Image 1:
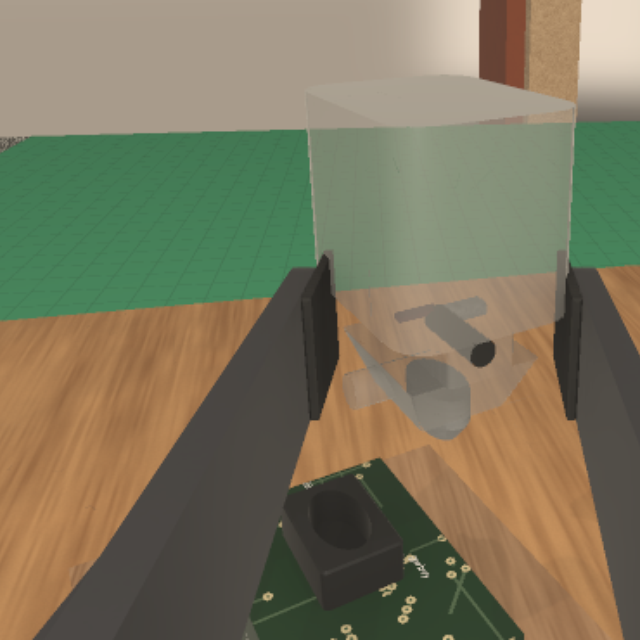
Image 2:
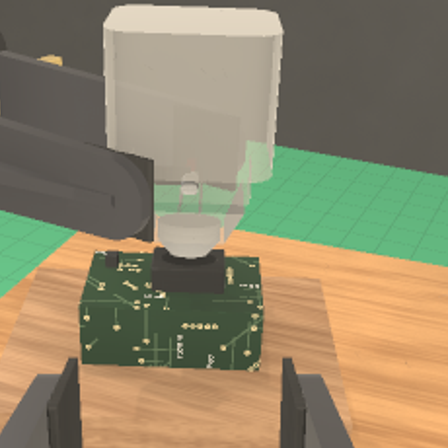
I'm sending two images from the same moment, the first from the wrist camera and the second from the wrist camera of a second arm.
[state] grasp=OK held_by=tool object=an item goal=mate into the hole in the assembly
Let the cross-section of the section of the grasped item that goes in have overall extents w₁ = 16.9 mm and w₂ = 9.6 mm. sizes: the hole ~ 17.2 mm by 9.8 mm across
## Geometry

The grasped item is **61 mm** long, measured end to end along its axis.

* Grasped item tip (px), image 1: [437, 425]
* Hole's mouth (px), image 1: [339, 518]
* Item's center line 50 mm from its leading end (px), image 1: [434, 164]
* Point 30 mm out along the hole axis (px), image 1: [329, 368]
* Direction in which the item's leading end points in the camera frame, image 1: [0.00, 0.94, 0.33]
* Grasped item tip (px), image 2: [188, 252]
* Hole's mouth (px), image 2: [188, 258]
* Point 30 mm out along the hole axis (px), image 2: [191, 164]
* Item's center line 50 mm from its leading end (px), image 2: [193, 68]
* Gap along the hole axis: 12.0 mm
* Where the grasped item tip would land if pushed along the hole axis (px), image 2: [187, 290]
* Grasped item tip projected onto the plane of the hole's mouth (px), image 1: [438, 479]
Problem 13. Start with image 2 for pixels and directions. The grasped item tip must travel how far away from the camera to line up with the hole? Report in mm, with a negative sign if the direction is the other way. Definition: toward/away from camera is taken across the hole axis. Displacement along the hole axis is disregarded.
+20.4
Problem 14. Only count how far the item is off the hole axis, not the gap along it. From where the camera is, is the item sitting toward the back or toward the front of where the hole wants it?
front
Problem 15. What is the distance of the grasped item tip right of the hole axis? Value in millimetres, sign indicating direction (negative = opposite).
0.0
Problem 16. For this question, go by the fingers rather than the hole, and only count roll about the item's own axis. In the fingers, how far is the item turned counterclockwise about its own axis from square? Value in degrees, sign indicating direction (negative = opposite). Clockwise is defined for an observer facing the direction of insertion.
+30.9
